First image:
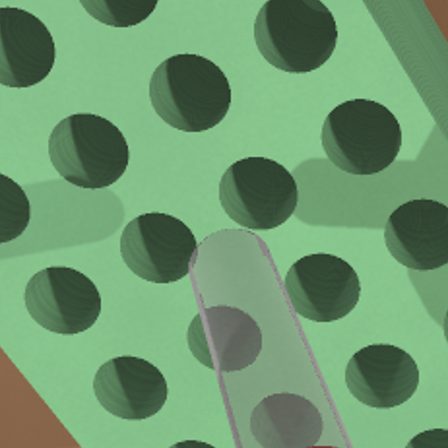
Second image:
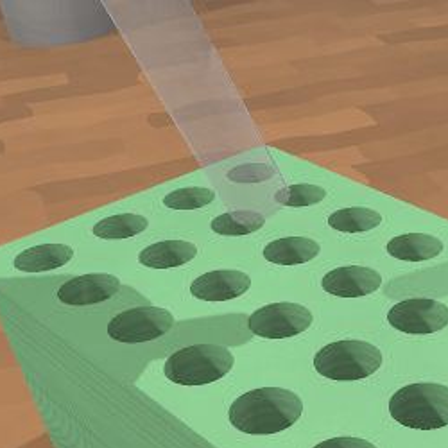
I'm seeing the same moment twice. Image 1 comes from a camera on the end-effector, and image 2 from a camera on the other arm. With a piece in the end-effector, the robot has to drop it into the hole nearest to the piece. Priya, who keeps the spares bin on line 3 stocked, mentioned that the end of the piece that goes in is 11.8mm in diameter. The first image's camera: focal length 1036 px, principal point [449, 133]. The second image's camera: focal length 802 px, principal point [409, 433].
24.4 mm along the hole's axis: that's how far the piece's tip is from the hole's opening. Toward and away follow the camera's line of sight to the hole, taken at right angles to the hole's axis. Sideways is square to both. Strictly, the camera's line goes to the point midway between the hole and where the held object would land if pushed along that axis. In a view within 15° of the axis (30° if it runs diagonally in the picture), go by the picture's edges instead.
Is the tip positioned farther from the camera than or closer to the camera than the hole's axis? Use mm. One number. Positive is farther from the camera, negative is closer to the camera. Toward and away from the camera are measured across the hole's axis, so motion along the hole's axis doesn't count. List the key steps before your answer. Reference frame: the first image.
The first image: tip at [229, 261], hole at [258, 193]
The second image: tip at [263, 207], hole at [280, 319]
Let g be the gap along the axis, d the offset away from the first image's camera, and s the offset to the right in the first image
s ≈ 0.3 mm
In the first image it looks 10.6 mm out along the axis: 0.41 g + 0.91 d = 10.6
In the second image it looks 20.7 mm out along the axis: 0.84 g + 0.52 d + 0.19 s = 20.7
Solving: g = 24.1 mm, d = 0.8 mm
=> 0.8

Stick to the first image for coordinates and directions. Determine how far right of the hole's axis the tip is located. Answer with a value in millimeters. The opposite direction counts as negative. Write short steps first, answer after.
Tip at [229, 261], hole at [258, 193]
Gap along the axis ≈ 24.4 mm
Pushed straight in, it lands at [258, 197]
Its miss has a component of 1.7 px right
Scale that way ≈ 6.04 px/mm
Offset = 1.7 / 6.04 = 0.3 mm
=> 0.3

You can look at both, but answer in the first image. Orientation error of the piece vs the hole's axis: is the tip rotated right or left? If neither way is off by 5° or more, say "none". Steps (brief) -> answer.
Tip at [229, 261]
30 mm back along its center line: [270, 379]
If it were straight, that would be at [178, 374]
The difference has a component of 86.3 px right
At about 8.45 px/mm, that's 86.3 / 8.45 = 10.2 mm
Its rear end leans asin(10.2 / 30) = 20° that way, so its tip points left
=> left
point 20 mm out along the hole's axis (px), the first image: [234, 244]
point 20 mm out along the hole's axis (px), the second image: [267, 230]
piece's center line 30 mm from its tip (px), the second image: [173, 49]
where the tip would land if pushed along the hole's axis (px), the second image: [279, 318]

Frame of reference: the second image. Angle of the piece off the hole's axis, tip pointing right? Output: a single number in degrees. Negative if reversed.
21
